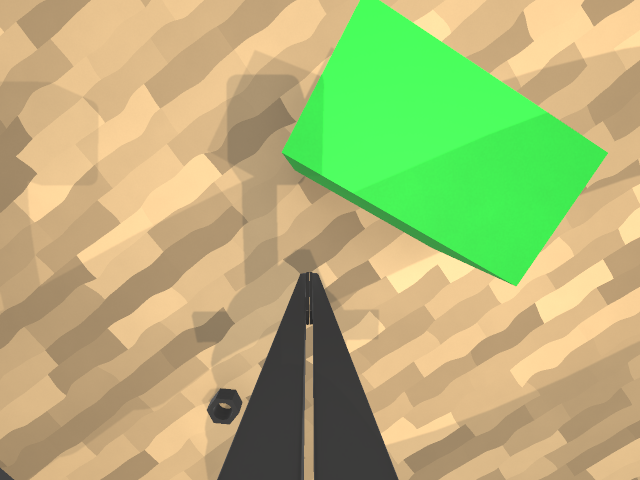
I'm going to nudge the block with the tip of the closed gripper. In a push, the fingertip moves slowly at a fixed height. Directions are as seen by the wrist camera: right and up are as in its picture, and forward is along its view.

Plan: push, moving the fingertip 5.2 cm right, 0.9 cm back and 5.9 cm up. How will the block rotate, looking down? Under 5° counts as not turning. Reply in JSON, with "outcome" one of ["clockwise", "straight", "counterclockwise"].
{"outcome": "straight"}

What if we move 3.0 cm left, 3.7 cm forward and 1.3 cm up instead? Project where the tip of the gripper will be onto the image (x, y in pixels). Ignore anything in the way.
[265, 250]

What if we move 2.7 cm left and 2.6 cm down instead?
[256, 329]

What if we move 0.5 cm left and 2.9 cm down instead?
[300, 335]
